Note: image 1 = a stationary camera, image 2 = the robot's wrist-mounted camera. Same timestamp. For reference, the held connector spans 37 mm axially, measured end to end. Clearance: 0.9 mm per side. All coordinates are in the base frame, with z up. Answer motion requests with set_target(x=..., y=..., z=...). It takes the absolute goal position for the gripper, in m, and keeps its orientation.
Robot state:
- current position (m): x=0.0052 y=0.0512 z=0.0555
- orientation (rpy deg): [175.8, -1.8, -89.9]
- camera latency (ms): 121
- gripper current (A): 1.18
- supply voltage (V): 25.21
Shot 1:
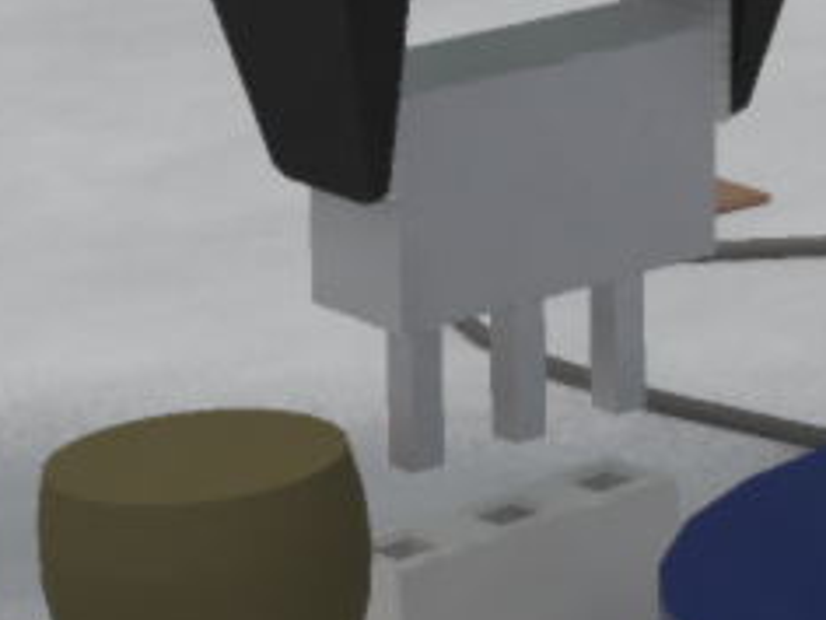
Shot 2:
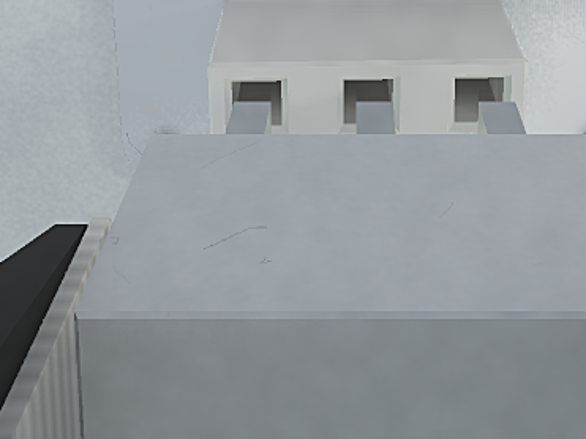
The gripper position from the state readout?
x=0.0052 y=0.0512 z=0.0555
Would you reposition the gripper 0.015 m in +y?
set_target(x=0.0052, y=0.0662, z=0.0555)
